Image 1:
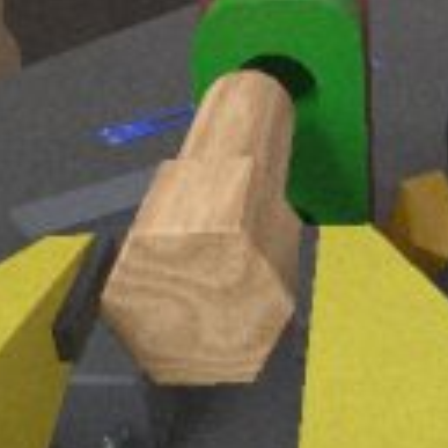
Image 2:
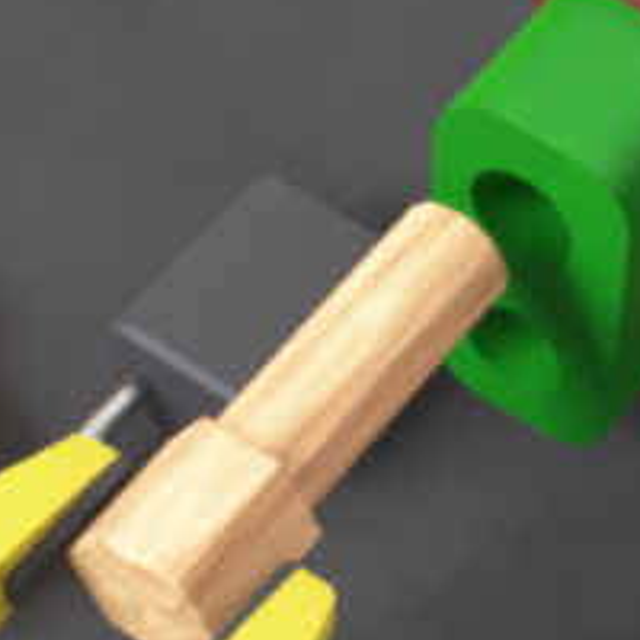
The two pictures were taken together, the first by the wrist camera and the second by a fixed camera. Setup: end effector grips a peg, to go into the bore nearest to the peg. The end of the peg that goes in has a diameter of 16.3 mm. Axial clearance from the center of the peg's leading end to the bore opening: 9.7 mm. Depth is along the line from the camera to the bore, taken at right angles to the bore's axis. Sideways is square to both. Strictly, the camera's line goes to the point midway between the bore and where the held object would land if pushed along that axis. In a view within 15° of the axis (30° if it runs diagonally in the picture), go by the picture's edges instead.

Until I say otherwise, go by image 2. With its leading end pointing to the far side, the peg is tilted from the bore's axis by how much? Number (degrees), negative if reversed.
0.0
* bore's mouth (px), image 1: (273, 97)
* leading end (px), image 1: (247, 115)
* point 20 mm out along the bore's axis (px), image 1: (265, 135)
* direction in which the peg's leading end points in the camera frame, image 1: [-0.01, -0.44, 0.90]
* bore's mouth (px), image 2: (521, 218)
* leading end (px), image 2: (456, 251)
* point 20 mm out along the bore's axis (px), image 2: (434, 316)
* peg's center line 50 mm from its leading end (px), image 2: (222, 512)
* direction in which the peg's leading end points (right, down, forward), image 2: [0.55, -0.61, 0.57]
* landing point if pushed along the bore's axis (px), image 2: (497, 204)
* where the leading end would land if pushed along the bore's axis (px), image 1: (252, 98)
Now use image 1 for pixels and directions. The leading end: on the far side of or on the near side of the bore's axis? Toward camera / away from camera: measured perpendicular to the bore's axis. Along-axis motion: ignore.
far side
